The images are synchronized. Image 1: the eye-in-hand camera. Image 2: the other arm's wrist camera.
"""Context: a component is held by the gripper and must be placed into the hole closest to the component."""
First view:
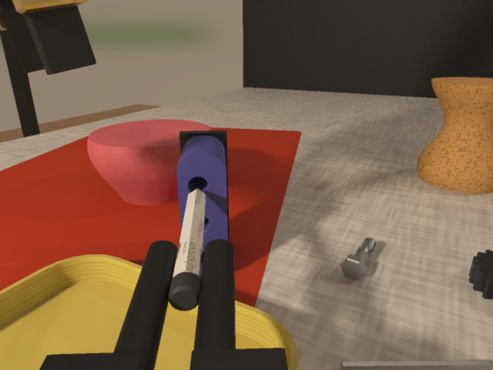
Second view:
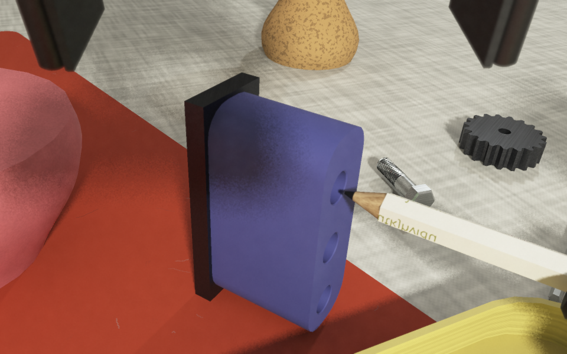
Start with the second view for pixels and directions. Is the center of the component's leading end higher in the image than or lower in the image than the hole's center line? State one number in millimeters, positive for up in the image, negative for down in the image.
-0.6
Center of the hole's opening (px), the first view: (198, 186)
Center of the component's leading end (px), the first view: (198, 188)
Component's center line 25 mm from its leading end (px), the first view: (195, 209)
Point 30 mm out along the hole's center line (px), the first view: (195, 211)
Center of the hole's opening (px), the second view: (339, 188)
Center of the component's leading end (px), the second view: (345, 192)
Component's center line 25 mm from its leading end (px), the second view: (430, 223)
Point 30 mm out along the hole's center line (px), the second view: (441, 225)
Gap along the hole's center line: 2.0 mm
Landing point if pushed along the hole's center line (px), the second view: (338, 190)
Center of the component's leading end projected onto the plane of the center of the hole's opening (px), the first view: (198, 187)
